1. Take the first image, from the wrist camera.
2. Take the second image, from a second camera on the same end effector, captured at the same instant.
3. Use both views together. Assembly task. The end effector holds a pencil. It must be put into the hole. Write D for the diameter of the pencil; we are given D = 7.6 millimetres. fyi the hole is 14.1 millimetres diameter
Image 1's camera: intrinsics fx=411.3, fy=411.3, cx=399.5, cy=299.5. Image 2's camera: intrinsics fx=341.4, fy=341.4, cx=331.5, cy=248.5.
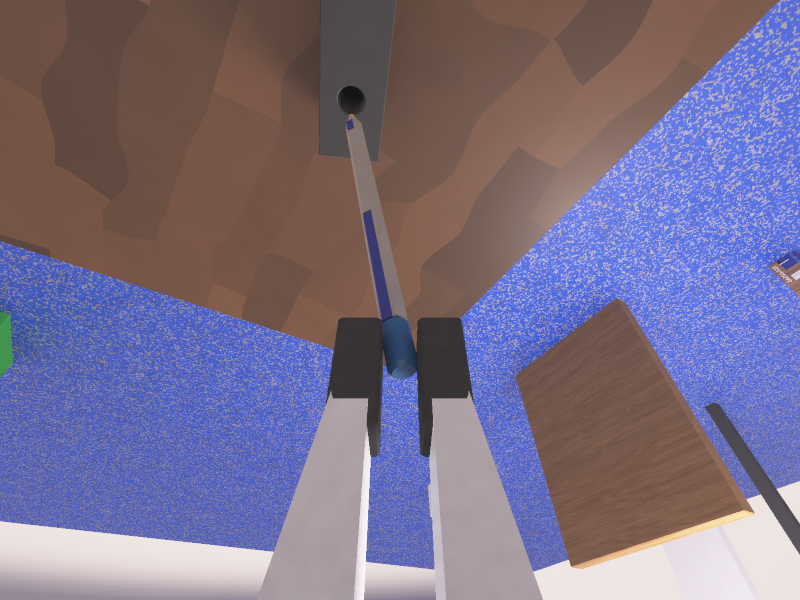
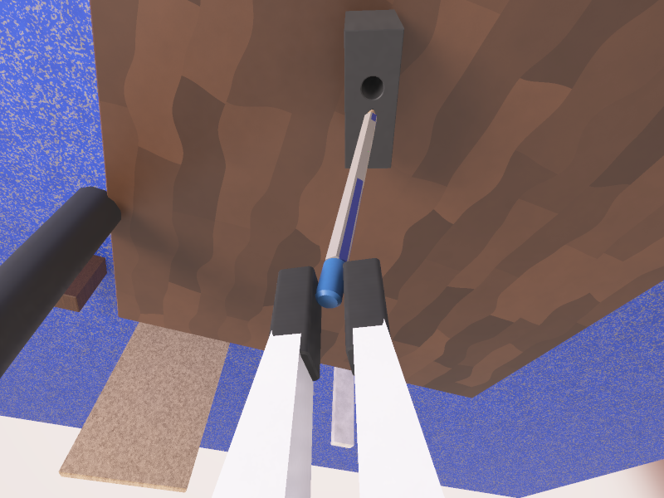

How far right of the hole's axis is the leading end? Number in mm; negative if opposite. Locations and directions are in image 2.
-1.3
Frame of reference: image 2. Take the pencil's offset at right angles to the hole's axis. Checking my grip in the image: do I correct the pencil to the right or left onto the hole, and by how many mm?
Right, 1.3 mm
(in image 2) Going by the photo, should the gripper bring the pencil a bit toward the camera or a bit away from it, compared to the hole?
A bit toward the camera, 3.1 mm.
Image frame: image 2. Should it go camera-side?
Yes.
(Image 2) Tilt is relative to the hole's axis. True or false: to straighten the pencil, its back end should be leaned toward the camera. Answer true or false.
false
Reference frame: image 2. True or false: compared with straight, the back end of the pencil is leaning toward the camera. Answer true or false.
true
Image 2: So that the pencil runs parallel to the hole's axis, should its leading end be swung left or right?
left
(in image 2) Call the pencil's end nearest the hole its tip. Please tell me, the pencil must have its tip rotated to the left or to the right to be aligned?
To the left.
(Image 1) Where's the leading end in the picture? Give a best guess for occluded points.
(350, 113)
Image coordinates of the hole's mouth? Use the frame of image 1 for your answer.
(351, 100)
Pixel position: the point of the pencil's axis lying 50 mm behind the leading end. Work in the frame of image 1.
(361, 166)
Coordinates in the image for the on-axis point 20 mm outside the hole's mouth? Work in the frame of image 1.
(349, 115)
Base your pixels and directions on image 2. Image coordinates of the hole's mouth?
(372, 88)
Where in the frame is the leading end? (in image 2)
(372, 109)
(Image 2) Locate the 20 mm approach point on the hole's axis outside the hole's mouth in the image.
(373, 99)
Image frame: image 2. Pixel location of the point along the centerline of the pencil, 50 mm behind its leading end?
(363, 147)
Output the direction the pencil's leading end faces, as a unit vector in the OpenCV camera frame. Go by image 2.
[0.17, -0.66, 0.73]
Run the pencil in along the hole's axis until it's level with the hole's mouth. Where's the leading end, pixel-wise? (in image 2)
(371, 93)
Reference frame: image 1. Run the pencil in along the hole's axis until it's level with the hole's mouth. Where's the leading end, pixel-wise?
(353, 94)
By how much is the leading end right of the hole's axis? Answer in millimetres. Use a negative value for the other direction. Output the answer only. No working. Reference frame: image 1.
0.5
